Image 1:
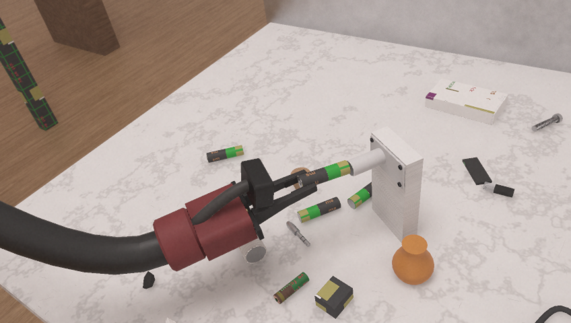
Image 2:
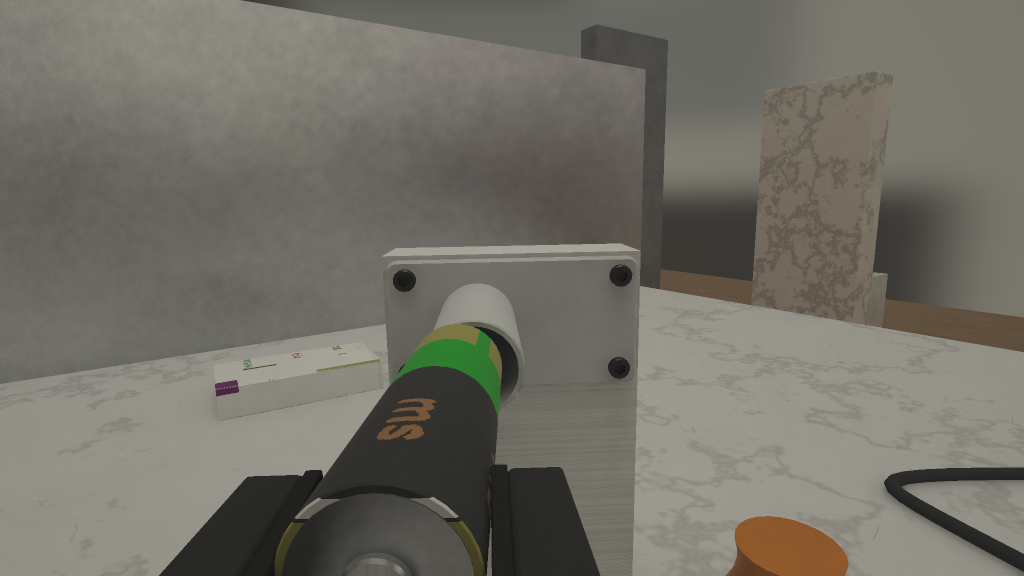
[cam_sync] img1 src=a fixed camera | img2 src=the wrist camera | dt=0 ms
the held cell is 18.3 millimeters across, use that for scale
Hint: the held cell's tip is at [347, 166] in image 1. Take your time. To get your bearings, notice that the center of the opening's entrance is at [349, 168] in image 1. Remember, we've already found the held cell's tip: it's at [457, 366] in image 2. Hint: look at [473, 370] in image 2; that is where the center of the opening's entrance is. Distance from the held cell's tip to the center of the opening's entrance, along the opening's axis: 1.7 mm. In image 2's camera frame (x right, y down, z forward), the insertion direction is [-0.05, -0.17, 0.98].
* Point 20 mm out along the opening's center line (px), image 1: [335, 174]
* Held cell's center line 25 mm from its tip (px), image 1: [329, 172]
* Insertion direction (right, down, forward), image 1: [0.91, -0.35, 0.23]
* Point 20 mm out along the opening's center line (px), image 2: [470, 408]
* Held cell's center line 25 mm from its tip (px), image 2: [441, 411]
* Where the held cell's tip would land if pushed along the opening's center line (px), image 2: [458, 364]
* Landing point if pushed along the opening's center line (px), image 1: [348, 166]

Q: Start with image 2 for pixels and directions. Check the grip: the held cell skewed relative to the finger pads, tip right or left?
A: Right

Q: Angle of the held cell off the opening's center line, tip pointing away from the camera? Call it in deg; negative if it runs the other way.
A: 2

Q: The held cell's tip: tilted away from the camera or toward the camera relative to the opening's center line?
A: Away

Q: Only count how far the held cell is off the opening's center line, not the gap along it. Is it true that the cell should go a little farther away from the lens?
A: Yes

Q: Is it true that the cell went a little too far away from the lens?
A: No

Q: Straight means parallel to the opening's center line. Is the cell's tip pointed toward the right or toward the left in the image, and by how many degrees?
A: Toward the right, 3°

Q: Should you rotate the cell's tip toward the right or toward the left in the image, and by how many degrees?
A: Toward the left, 3°

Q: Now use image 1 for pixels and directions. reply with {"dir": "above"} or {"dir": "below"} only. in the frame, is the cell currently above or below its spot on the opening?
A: {"dir": "above"}

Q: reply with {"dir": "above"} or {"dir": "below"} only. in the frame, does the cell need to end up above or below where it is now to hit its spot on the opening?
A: {"dir": "below"}

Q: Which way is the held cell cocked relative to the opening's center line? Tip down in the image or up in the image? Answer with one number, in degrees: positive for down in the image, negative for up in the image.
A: 3

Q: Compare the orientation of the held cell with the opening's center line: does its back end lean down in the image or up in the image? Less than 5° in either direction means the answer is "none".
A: none
